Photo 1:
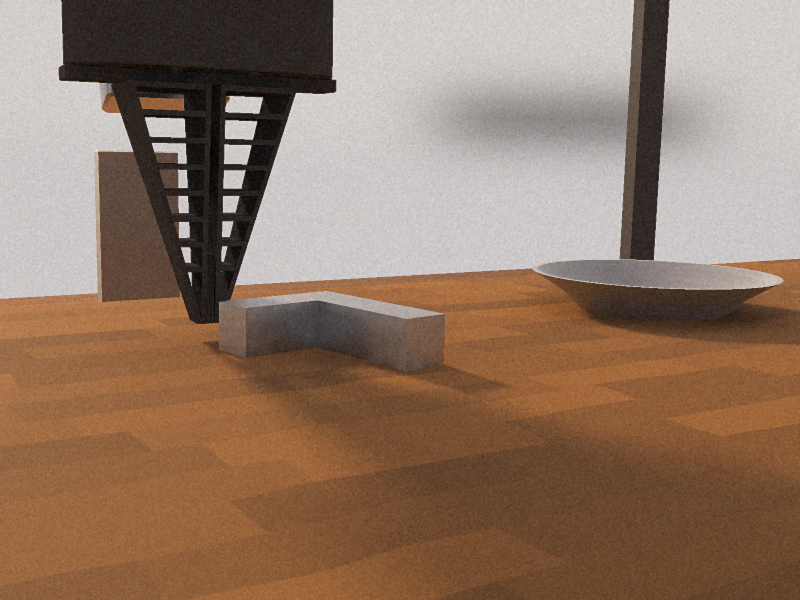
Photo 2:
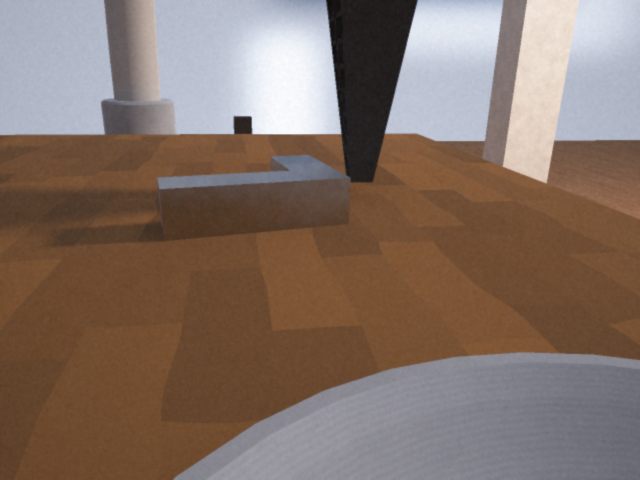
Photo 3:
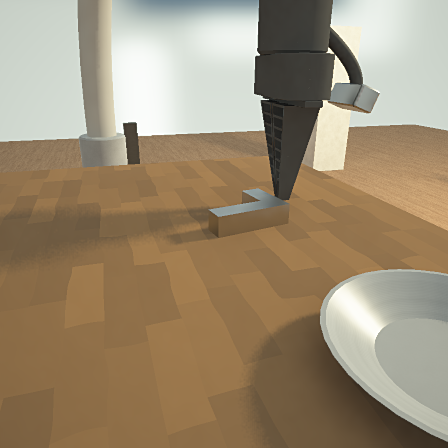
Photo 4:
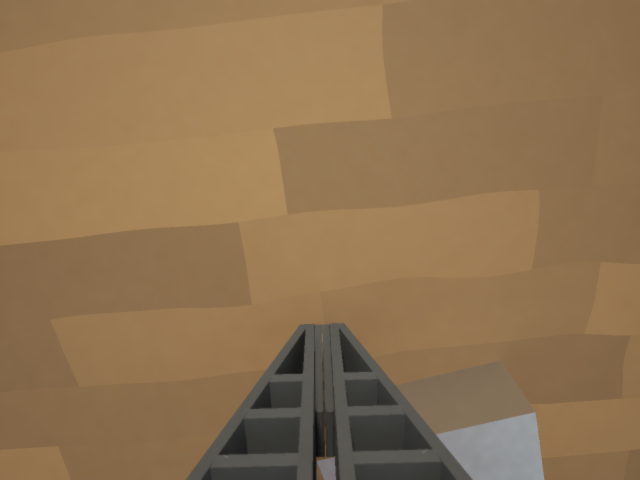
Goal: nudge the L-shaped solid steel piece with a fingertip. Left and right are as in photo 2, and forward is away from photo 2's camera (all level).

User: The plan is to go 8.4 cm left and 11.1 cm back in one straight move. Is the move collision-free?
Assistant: No
